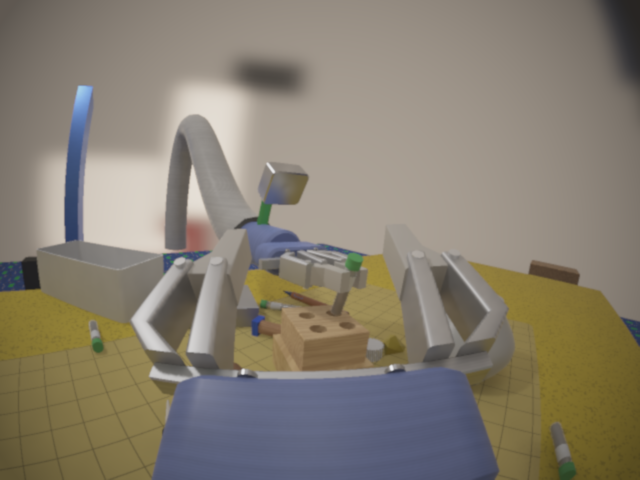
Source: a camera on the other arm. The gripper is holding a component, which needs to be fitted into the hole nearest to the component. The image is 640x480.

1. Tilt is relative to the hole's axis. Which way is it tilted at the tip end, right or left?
left

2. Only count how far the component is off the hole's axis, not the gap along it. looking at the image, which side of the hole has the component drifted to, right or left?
right

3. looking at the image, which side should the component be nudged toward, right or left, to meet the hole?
left

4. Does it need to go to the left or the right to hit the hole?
left

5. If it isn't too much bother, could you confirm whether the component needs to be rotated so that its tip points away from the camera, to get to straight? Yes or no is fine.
No

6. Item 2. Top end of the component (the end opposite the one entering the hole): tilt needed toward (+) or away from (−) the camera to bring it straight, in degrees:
-18°

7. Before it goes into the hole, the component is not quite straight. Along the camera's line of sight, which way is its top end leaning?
Toward the camera
